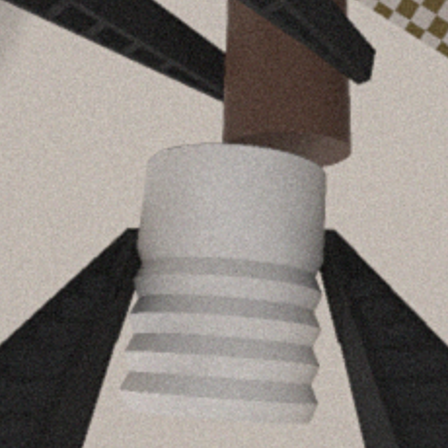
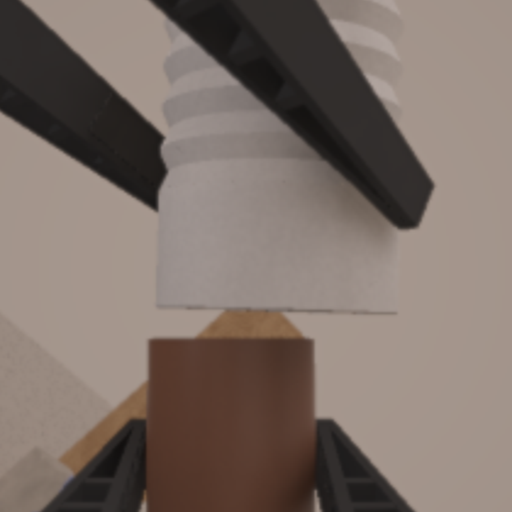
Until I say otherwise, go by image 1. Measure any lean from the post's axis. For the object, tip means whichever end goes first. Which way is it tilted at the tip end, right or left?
right
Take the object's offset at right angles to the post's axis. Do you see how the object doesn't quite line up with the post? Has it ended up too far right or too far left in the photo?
It's ended up too far left.
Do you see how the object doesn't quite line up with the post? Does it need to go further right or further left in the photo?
It needs to go further right.
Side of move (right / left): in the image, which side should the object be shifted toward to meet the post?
Right
